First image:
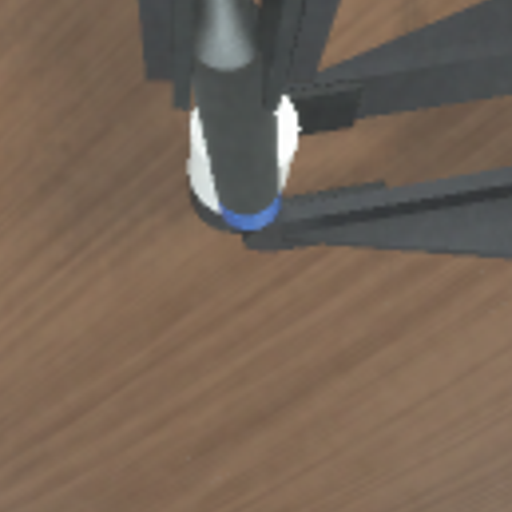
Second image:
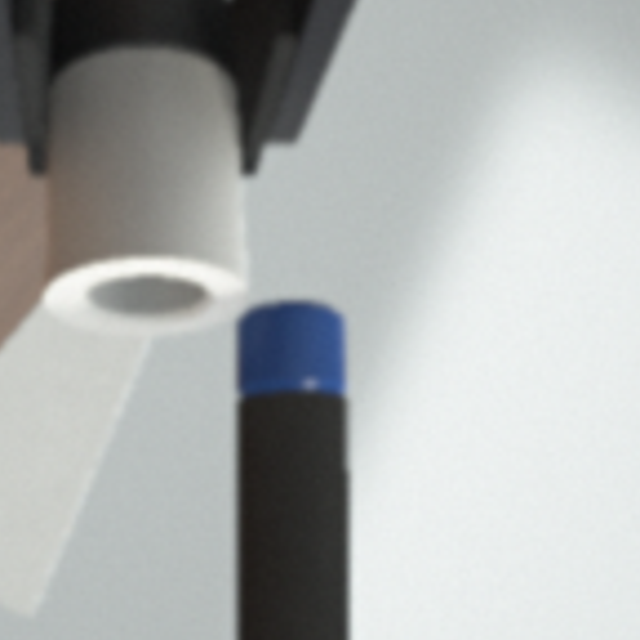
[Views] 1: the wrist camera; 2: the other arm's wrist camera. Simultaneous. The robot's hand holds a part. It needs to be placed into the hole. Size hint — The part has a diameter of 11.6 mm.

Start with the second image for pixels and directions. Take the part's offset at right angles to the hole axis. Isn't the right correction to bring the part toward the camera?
Yes
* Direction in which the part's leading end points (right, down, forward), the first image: [0.12, 0.36, 0.93]
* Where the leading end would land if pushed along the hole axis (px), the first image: [249, 202]
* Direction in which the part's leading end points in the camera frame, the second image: [0.02, -0.95, 0.32]
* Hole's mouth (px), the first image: [244, 127]
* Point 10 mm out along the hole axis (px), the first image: [248, 106]

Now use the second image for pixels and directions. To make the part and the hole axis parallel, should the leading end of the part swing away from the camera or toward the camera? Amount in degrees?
6 degrees away

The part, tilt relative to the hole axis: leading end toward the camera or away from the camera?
Toward
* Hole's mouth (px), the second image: [146, 300]
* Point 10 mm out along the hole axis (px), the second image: [147, 395]
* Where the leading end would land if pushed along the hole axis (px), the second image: [289, 306]
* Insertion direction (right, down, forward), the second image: [0.00, -0.91, 0.41]
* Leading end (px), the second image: [289, 312]
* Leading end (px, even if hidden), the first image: [249, 201]
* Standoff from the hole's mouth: 0.7 mm
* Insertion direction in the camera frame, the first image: [0.01, 0.35, 0.93]
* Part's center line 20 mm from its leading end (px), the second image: [293, 505]

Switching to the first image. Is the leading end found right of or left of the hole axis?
Right

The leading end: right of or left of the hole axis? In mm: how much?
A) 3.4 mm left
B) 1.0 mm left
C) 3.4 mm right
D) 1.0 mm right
C
